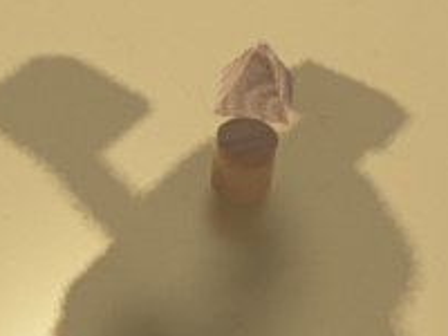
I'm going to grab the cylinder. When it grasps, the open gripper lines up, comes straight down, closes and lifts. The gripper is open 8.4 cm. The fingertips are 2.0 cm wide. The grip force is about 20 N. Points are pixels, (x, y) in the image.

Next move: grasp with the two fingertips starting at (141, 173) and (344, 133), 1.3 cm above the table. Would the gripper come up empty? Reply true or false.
false
